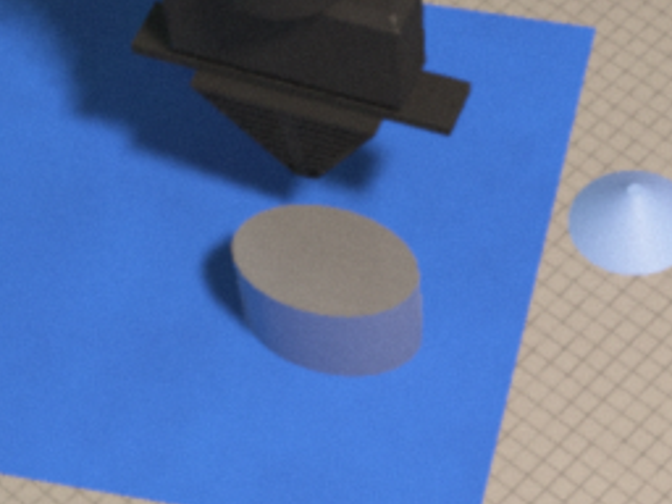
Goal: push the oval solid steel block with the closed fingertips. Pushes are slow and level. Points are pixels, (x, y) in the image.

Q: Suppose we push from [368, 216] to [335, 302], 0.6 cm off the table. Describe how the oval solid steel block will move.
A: It slides along with almost no turn.
